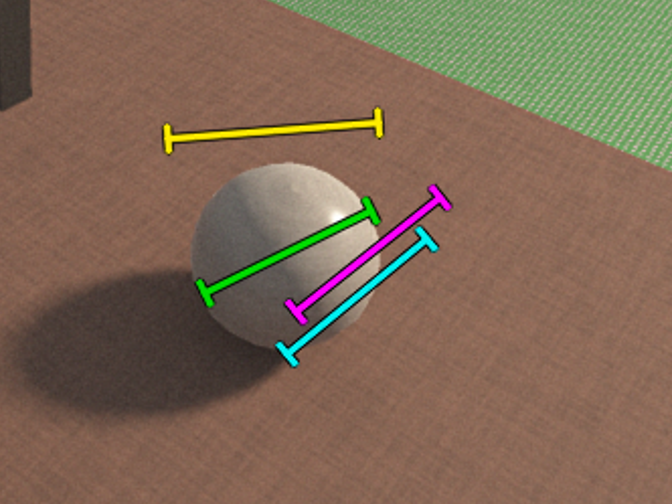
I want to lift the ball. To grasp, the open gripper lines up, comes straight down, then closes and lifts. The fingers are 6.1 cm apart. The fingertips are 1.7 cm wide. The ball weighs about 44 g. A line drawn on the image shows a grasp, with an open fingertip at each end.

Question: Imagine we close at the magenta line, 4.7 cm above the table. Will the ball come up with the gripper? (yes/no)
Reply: no
